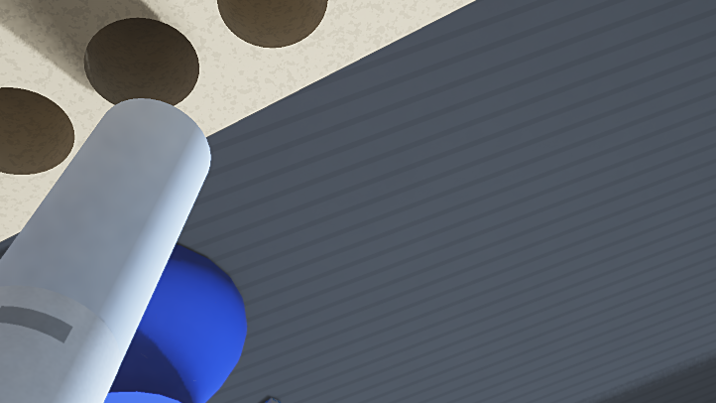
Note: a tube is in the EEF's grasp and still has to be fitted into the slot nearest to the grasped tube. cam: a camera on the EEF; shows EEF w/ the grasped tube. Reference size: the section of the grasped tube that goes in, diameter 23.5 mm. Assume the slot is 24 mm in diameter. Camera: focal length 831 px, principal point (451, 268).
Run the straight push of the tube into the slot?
Not yet. Swing the tube's tail end 18 deg right and 6 deg away from the camera, pivoting on its tip. Move the tube 1.2 mm left and 7.2 mm toward the camera. Then guide it straight in.
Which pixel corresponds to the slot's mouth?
(143, 67)
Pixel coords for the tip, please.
(155, 146)
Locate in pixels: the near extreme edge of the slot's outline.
(138, 17)
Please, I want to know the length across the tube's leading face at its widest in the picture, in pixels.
106 px
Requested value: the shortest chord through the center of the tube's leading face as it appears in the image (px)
81 px
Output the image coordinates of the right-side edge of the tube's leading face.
(206, 153)
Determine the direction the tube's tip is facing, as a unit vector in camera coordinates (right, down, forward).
[0.01, -0.62, 0.79]
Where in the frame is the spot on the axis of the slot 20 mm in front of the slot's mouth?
(147, 120)
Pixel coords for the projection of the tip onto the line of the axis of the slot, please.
(147, 118)
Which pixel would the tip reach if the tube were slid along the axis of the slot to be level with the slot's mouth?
(151, 94)
